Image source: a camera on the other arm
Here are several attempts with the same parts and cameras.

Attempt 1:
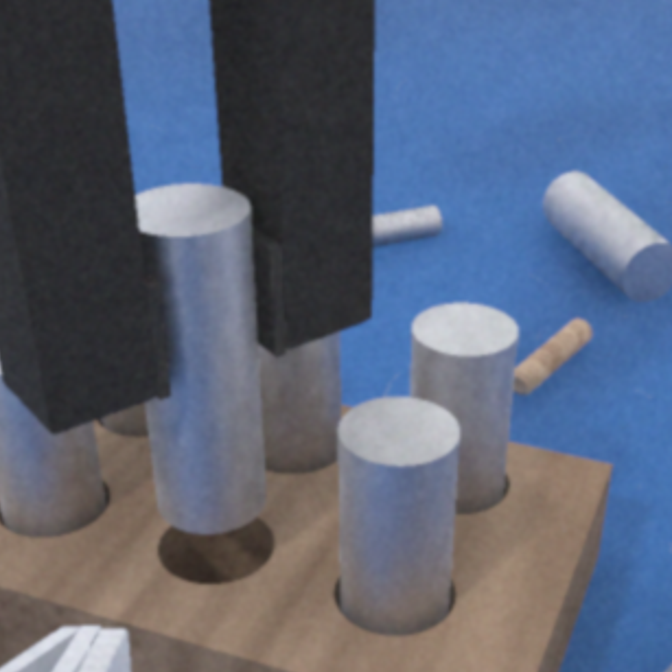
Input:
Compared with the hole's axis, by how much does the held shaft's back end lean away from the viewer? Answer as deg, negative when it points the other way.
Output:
0

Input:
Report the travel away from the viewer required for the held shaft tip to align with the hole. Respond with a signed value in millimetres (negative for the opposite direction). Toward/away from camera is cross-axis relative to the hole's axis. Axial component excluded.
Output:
0.0
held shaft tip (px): [212, 499]

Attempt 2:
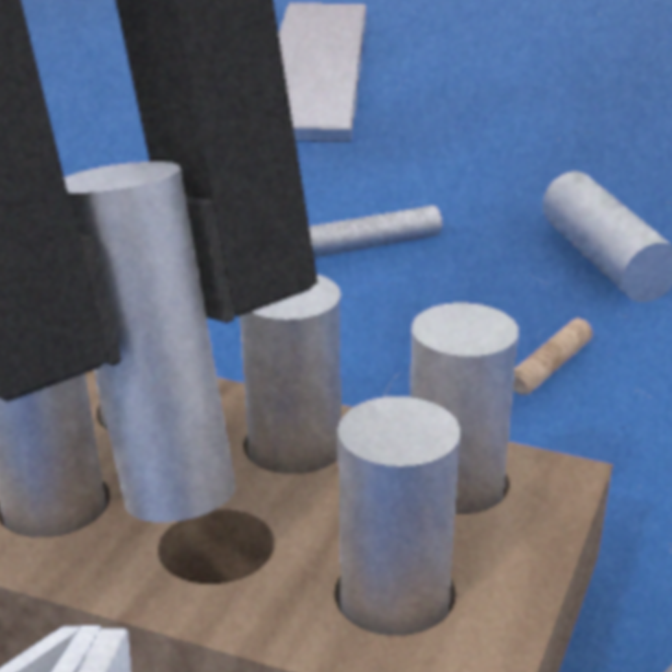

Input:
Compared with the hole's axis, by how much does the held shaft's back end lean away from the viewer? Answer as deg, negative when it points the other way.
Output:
11

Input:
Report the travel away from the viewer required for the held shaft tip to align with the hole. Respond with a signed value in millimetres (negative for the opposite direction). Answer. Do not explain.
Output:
2.0
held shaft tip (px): [180, 494]

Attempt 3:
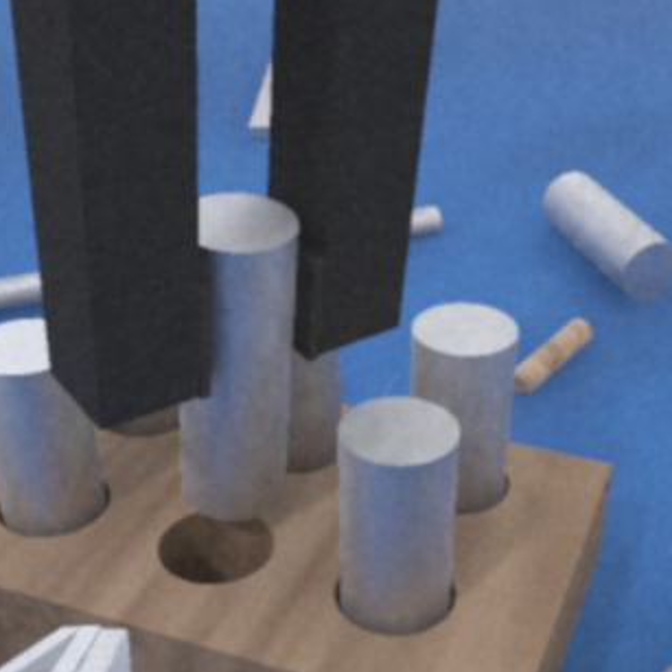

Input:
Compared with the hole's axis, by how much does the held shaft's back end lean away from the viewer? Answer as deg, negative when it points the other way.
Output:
-4

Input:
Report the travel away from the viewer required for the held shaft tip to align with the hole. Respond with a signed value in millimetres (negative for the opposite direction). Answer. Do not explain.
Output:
-7.5
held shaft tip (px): [233, 485]

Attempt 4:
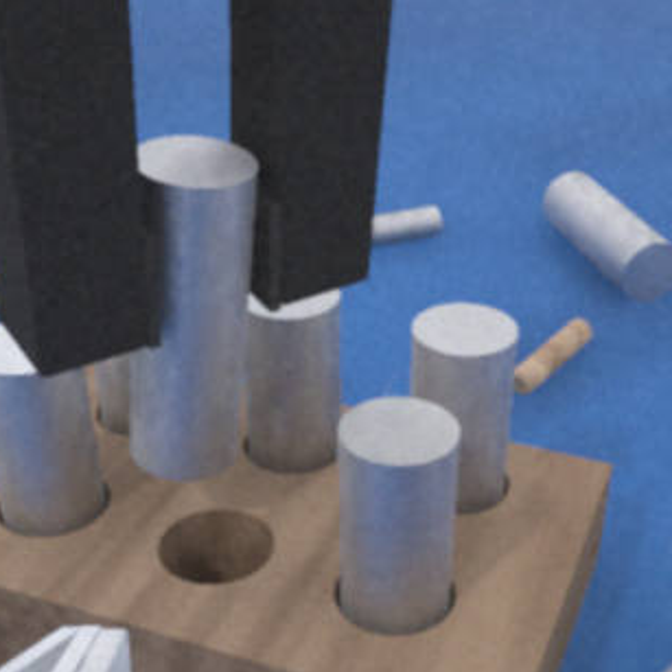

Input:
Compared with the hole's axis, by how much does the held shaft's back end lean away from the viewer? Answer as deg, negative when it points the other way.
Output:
-3

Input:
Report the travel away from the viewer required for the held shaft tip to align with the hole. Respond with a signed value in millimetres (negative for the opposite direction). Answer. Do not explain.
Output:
-7.2
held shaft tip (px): [184, 448]

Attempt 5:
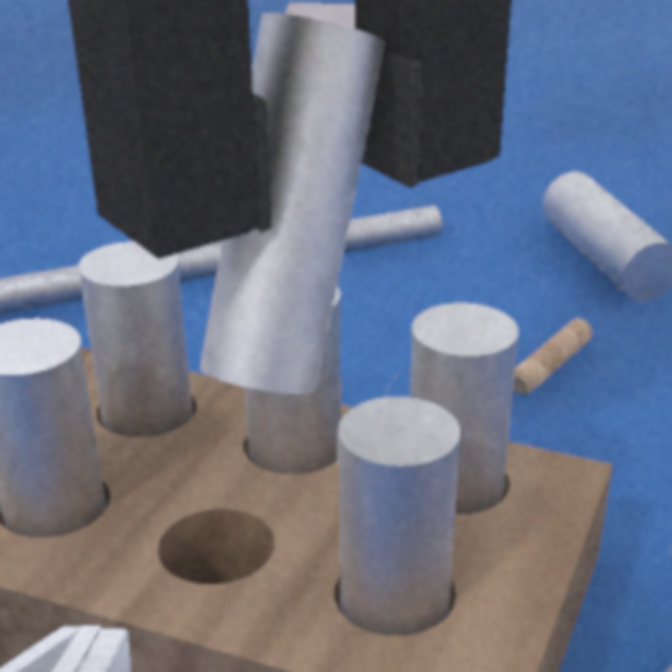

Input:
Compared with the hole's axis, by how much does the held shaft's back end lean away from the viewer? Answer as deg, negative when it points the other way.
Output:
21

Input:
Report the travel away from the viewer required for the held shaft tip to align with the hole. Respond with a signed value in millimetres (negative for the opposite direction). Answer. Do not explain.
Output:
2.8
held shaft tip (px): [258, 378]

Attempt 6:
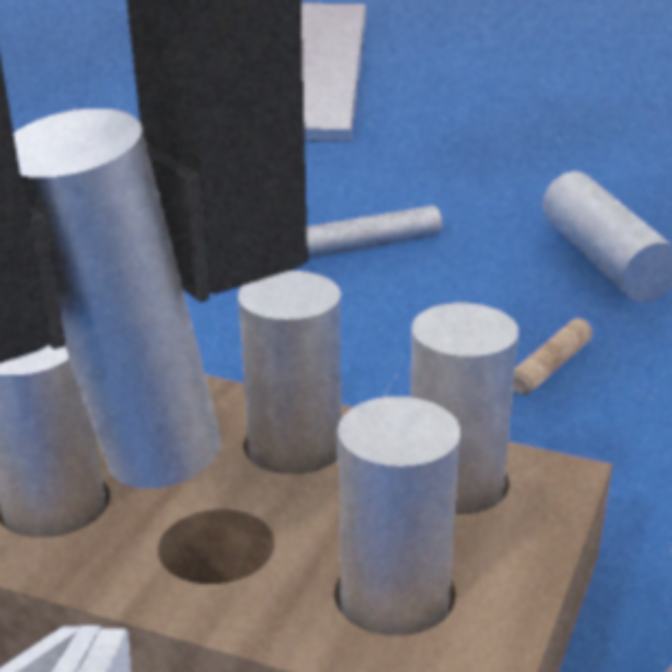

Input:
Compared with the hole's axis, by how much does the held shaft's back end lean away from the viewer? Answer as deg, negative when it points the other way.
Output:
-5

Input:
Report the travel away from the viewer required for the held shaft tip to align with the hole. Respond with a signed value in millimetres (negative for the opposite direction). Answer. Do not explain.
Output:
4.0
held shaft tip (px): [163, 448]

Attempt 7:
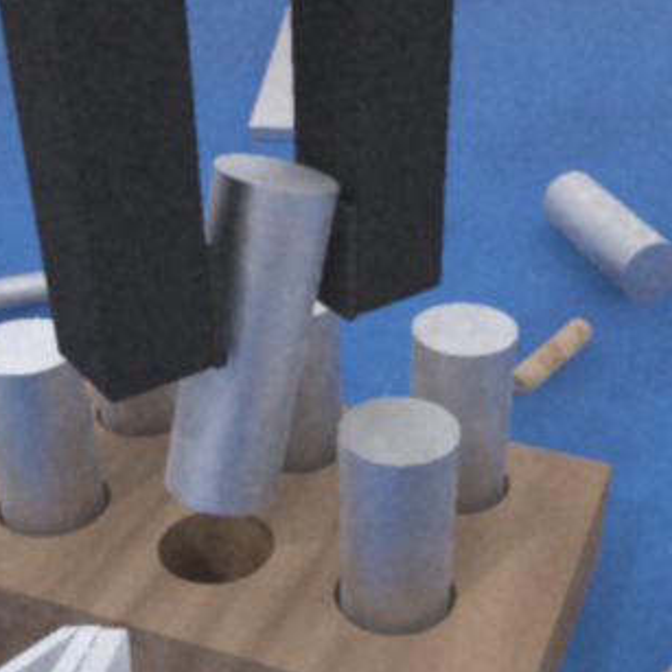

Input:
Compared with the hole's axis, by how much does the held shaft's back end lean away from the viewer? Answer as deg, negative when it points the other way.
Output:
7

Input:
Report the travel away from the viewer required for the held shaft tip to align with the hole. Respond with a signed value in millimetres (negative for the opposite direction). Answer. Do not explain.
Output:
3.0
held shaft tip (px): [220, 486]

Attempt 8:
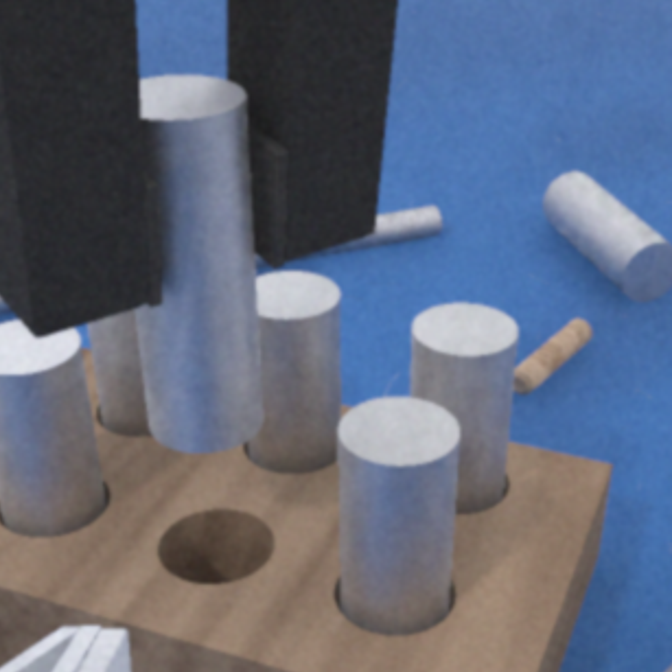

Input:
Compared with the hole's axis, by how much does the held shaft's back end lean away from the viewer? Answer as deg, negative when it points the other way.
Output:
0

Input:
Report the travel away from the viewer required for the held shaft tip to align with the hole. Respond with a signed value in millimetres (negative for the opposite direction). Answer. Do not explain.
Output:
0.3
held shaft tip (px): [206, 420]
